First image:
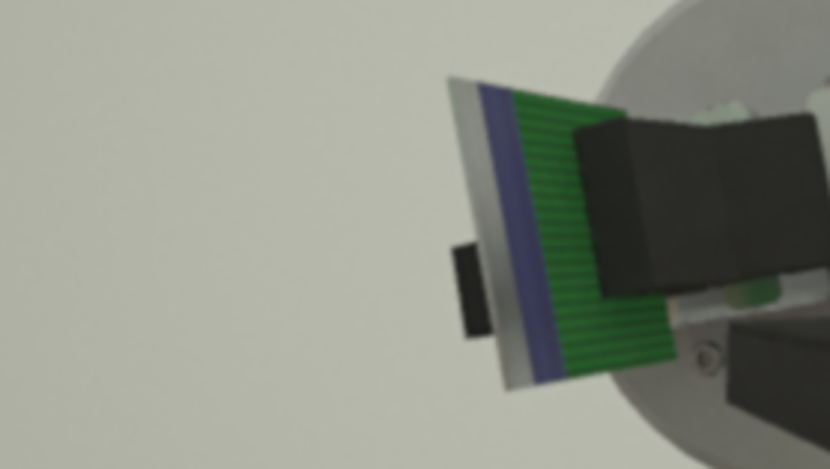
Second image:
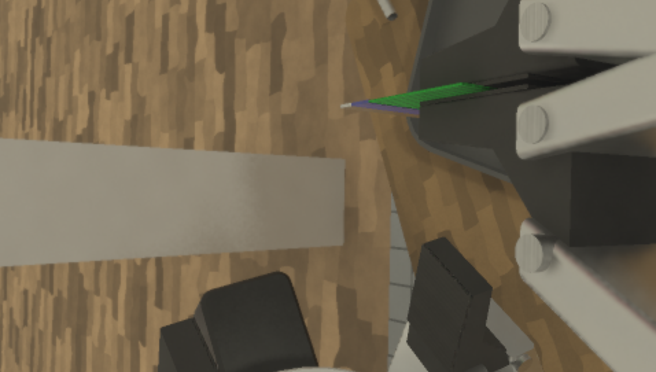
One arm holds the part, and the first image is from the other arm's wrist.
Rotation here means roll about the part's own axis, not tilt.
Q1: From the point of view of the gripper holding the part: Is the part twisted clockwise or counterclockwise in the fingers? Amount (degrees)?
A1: Clockwise, 2°
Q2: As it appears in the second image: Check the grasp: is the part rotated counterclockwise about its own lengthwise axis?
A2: No
